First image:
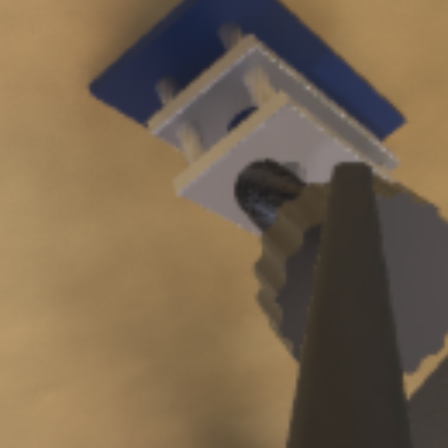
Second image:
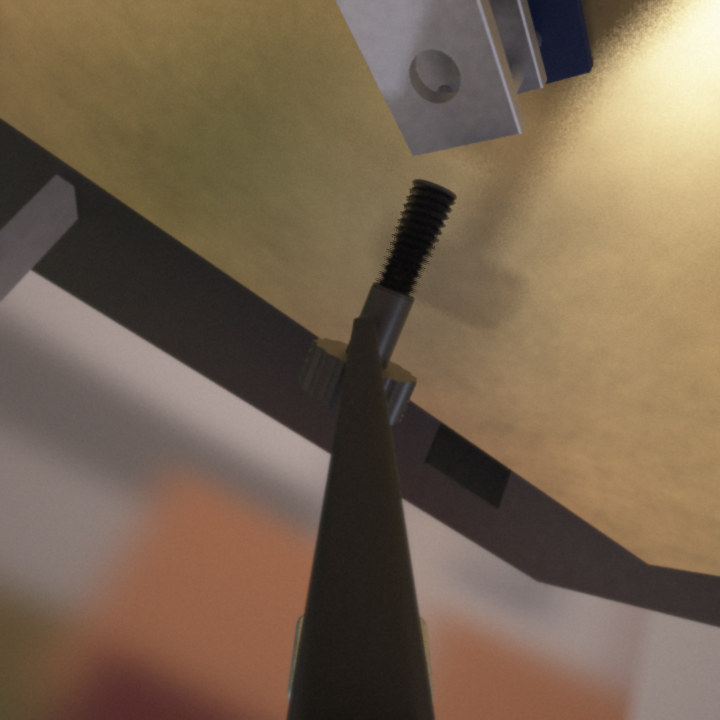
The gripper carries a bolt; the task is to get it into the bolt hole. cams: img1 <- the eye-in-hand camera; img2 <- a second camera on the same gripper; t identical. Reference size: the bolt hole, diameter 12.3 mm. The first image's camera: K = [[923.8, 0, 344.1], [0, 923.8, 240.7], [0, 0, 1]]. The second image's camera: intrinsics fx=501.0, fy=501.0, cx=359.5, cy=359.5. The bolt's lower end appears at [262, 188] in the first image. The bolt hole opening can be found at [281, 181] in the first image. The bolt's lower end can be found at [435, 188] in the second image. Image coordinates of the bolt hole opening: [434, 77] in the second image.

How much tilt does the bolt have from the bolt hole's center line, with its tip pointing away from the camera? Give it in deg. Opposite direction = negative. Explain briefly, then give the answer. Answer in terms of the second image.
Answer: If it were straight, the bolt would be seen about 46° from end-on
It's seen about 80° from end-on
Its tail end leans 80 - 46 = 34° farther from the camera, so its tip points closer to the camera
Answer: -34
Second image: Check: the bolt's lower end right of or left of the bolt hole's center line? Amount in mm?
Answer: 13.0 mm right
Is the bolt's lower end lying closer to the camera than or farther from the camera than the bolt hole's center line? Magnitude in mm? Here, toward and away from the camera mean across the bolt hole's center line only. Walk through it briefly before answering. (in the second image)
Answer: The second image: tip at [435, 188], bolt hole at [434, 77]
The first image: tip at [262, 188], bolt hole at [281, 181]
Let g be the gap along the axis, d the offset away from the second image's camera, and s the offset to the right in the second image
s ≈ 13.0 mm
In the second image it looks 18.7 mm out along the axis: 0.61 g + 0.79 d - 0.07 s = 18.7
In the first image it looks -0.5 mm out along the axis: 0.81 g - 0.5 d - 0.3 s = -0.5
Solving: g = 13.2 mm, d = 14.6 mm
Answer: 14.6 mm farther
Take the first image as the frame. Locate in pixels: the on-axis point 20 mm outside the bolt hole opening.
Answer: [317, 252]
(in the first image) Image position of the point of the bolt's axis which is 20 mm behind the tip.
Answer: [294, 217]
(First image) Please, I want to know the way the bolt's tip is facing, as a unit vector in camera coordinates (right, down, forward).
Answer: [-0.35, -0.30, 0.89]
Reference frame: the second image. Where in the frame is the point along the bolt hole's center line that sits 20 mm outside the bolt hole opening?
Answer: [399, 134]
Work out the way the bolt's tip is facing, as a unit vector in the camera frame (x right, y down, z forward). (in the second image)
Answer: [0.37, -0.91, -0.18]
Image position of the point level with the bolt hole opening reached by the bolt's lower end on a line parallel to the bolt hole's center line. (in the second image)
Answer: [454, 152]
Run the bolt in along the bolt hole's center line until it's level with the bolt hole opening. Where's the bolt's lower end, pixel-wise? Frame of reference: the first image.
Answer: [238, 139]
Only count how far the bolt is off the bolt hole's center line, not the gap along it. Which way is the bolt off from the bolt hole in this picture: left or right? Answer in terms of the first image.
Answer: left
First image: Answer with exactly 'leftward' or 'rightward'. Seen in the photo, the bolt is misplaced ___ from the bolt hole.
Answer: leftward
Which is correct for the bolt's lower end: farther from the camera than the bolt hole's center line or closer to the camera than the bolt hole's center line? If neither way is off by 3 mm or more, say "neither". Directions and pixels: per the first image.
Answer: closer
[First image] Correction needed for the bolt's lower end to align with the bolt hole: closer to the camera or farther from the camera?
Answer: farther
